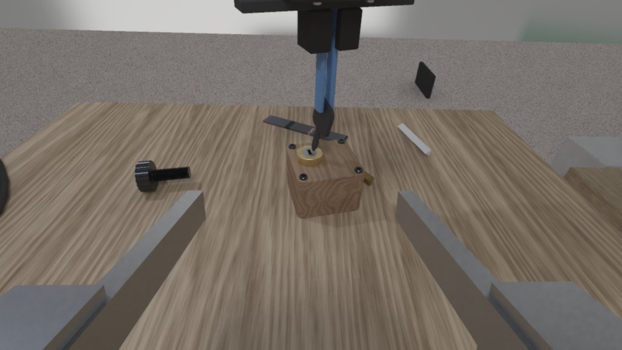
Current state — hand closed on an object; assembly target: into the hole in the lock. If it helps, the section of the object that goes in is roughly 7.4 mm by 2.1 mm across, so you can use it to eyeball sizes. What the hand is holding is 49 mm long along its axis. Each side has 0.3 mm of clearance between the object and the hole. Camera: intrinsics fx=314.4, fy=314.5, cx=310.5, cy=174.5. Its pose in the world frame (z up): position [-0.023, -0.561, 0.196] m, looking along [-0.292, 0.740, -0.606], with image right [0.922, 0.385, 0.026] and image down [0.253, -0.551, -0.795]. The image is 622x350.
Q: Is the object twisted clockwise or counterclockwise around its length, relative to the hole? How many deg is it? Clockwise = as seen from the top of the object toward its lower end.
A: Unclear from this view: probably between 29° clockwise and 20° counterclockwise. A closer look or another angle would help.
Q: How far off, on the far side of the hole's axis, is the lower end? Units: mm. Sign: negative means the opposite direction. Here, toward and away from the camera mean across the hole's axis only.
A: 0.9
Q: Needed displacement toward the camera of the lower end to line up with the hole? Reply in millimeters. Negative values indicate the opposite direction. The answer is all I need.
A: 0.9
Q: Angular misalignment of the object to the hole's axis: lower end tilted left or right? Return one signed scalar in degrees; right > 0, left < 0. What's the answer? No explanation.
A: -10
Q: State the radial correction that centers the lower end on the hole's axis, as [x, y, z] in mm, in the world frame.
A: [-2.7, -2.0, 0.0]
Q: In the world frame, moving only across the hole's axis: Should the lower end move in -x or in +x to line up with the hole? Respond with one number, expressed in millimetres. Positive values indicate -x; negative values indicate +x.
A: 2.7
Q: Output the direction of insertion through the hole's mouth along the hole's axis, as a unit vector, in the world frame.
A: [0.00, 0.00, -1.00]
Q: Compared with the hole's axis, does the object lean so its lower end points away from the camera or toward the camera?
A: Away
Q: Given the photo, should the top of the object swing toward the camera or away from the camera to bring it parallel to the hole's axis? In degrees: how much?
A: Away, 11°
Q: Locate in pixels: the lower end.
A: (313, 150)
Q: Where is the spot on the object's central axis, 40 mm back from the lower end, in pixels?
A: (323, 113)
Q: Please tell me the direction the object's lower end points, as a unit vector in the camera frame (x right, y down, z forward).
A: [-0.20, 0.65, 0.73]
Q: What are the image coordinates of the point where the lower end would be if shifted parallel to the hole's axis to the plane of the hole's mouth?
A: (313, 151)
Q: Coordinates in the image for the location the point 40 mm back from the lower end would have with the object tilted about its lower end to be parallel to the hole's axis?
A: (315, 106)
